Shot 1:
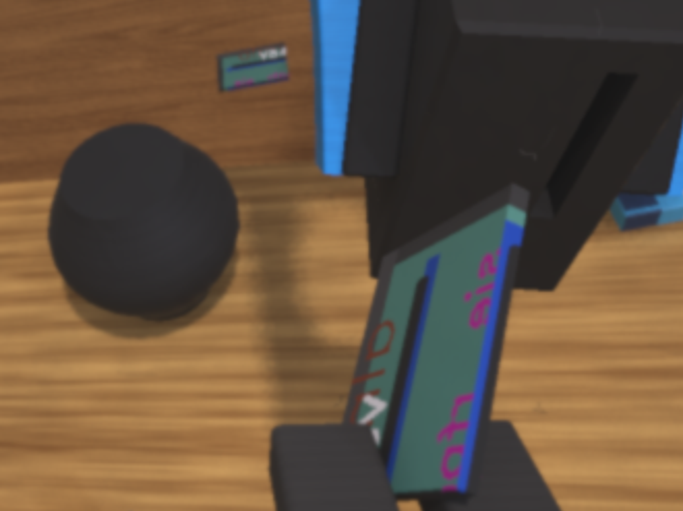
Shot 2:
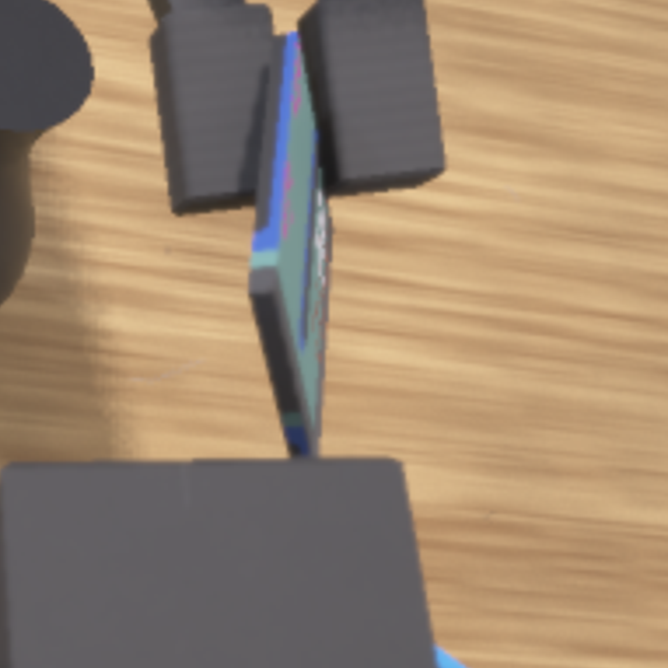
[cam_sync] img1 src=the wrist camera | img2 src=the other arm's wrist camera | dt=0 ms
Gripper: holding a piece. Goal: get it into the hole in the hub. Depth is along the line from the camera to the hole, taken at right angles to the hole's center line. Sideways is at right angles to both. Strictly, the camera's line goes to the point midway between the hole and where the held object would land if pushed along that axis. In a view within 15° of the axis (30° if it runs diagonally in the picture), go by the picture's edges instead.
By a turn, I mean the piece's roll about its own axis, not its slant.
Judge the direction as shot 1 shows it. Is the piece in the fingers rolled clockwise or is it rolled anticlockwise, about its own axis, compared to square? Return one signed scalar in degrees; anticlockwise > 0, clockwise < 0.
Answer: -19
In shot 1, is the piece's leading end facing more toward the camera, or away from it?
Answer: away
